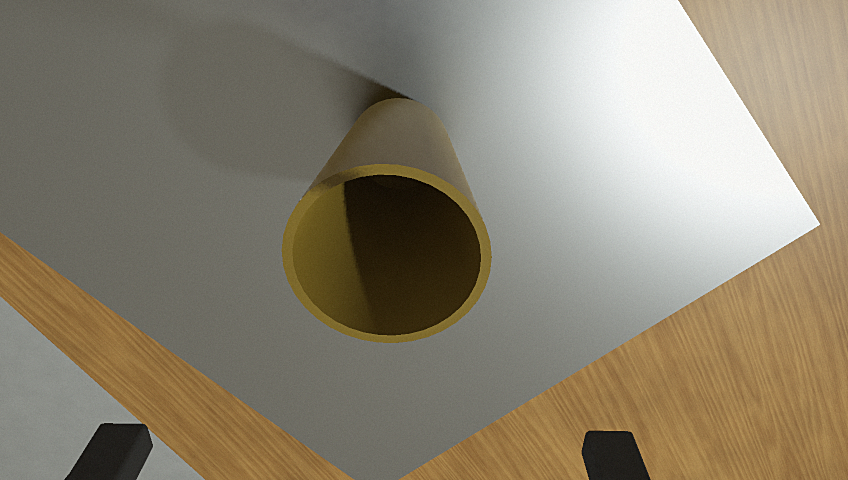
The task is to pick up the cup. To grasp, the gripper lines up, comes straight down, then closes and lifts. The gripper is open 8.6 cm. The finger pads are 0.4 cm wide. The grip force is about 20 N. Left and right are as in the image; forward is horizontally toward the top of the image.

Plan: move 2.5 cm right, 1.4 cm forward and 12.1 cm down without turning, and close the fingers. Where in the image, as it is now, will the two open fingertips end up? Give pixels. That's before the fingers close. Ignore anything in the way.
(345, 148) and (579, 153)

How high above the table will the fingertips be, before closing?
6.8 cm

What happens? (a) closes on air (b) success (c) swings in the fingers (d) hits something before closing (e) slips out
d
